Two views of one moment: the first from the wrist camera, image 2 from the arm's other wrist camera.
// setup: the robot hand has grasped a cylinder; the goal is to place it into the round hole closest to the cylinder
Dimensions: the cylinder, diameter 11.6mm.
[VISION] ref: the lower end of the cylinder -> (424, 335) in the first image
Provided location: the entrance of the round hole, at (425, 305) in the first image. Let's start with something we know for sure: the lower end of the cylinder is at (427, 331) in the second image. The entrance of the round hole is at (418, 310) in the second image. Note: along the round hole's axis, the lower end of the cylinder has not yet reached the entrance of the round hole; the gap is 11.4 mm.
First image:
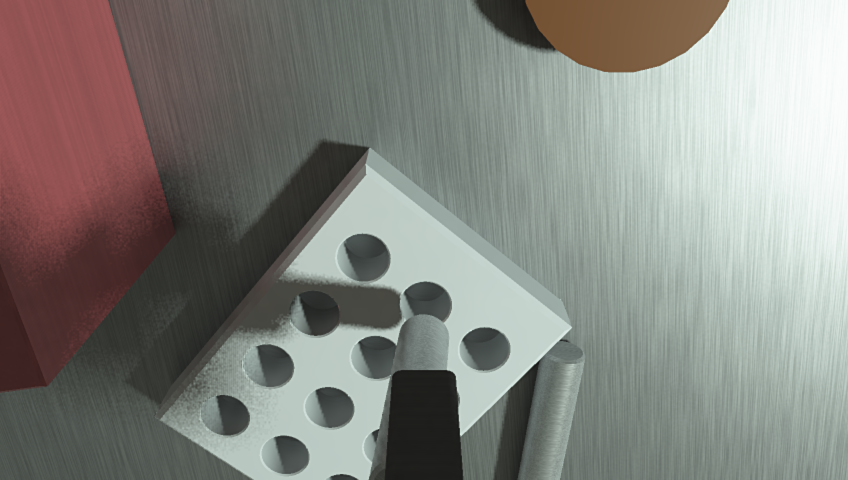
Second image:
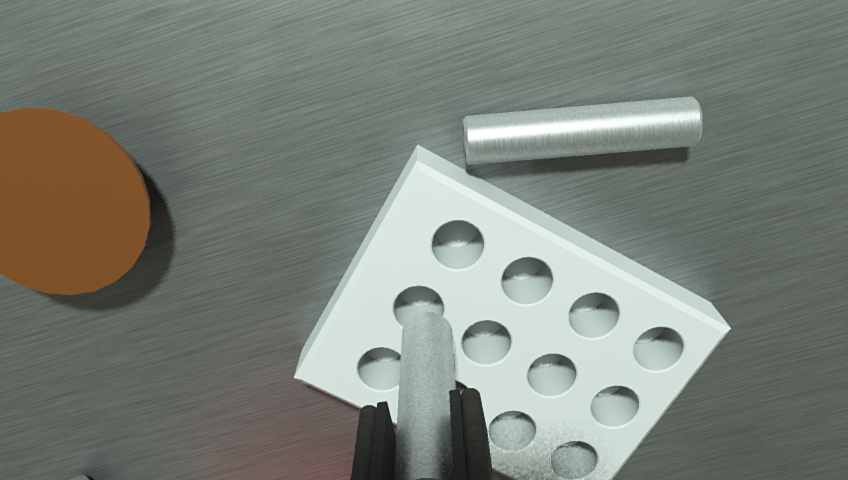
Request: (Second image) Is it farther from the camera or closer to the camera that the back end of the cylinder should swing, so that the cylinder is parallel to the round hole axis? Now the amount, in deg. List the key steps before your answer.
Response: If it were straight, the cylinder would be seen about 28° from end-on
It's seen about 32° from end-on
Its back end leans 32 - 28 = 4° farther from the camera, so its tip points closer to the camera
Answer: closer, 4 degrees
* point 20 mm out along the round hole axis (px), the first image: (425, 346)
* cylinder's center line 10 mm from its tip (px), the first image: (421, 356)
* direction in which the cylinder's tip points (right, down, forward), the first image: [0.07, -0.35, 0.93]
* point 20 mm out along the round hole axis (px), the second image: (418, 351)
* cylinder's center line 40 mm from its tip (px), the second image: (427, 449)
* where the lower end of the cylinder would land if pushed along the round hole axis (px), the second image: (427, 309)
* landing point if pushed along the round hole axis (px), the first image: (424, 313)
